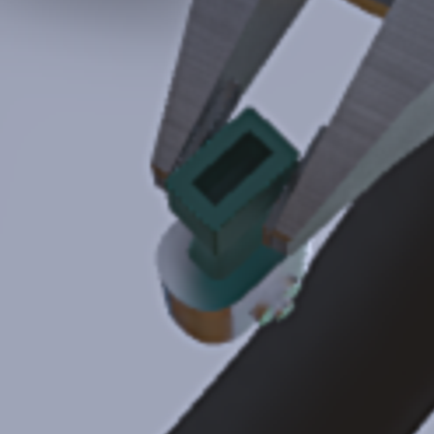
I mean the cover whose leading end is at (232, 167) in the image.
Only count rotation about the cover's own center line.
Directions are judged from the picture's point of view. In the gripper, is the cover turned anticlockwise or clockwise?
Clockwise
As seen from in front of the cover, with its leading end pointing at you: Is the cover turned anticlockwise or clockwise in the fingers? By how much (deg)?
Clockwise, 17°
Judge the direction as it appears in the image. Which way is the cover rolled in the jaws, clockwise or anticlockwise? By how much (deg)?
Clockwise, 17°
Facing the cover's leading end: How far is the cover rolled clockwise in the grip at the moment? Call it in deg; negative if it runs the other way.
17
